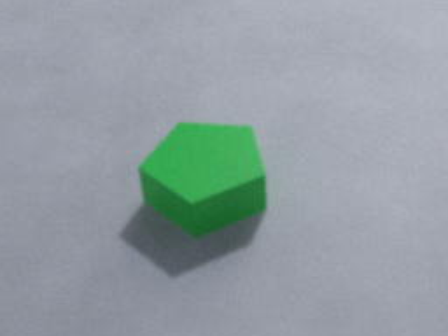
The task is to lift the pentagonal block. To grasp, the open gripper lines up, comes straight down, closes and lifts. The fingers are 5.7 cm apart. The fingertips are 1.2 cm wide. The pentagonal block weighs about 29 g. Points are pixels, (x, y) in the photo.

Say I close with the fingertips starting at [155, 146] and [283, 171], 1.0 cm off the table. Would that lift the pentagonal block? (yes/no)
yes
